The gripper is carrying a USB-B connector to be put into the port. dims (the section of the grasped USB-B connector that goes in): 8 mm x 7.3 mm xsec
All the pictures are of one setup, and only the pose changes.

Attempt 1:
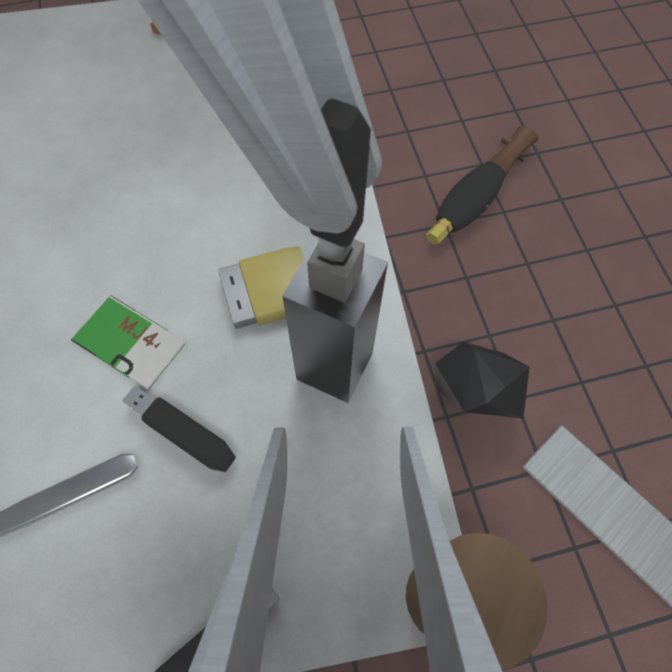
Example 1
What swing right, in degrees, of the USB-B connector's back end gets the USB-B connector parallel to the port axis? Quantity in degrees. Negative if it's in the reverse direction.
0
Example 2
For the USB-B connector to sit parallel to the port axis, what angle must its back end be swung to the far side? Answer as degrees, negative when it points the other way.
0
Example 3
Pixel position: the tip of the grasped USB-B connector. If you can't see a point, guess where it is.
(336, 250)
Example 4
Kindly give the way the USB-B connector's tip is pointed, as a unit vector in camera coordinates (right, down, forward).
[-0.01, 0.41, 0.91]
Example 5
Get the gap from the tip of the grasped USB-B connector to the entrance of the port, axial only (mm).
1.0 mm

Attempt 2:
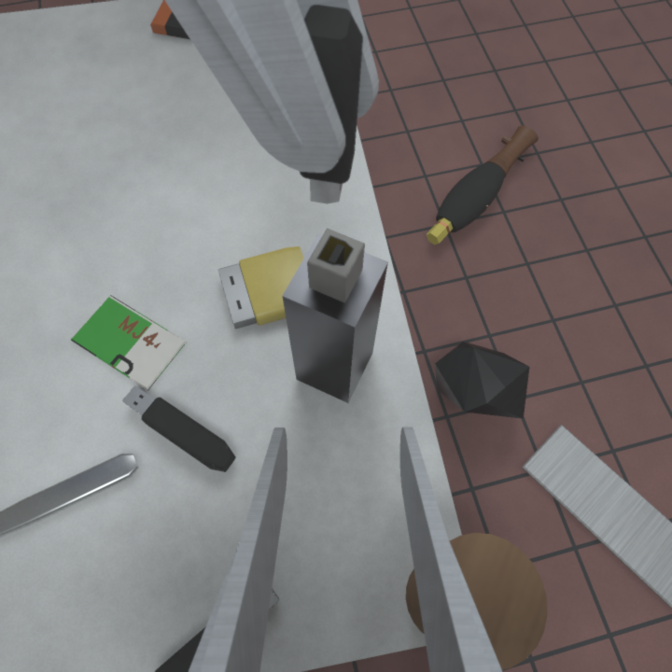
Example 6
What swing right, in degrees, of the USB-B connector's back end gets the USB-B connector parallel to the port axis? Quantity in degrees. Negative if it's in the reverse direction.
-1
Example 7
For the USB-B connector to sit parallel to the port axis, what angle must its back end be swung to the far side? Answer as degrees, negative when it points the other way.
+4
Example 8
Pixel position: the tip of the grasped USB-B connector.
(327, 190)
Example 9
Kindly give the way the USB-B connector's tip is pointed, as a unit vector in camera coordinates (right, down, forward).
[-0.02, 0.34, 0.94]
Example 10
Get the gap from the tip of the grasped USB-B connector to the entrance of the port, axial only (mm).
21.8 mm

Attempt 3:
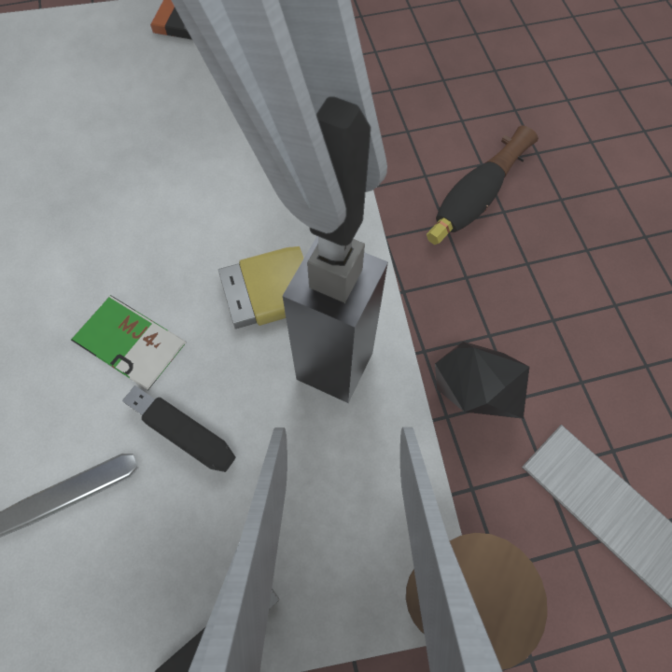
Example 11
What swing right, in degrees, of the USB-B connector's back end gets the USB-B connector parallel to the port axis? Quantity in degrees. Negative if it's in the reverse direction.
0
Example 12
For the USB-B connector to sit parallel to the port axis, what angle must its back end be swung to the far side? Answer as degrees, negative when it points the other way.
0
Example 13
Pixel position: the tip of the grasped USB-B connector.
(336, 249)
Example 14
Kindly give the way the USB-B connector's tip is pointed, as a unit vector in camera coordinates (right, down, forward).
[-0.01, 0.41, 0.91]
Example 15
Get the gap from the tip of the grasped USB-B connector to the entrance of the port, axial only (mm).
1.7 mm

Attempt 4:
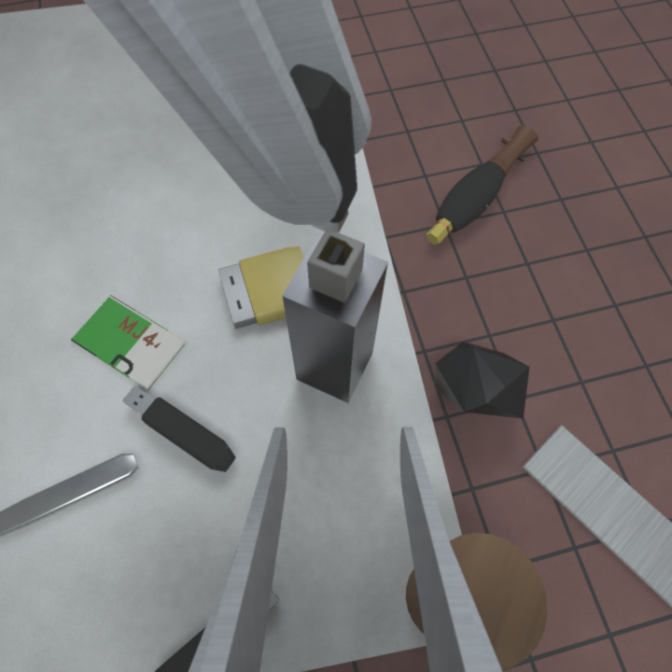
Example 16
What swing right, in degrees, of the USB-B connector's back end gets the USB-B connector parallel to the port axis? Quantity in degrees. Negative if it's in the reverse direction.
+5
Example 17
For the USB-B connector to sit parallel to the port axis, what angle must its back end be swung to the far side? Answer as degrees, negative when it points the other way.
+11
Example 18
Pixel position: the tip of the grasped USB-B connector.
(331, 218)
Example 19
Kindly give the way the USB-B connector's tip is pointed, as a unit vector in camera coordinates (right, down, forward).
[0.07, 0.23, 0.97]
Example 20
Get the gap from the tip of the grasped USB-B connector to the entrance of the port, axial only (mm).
21.0 mm
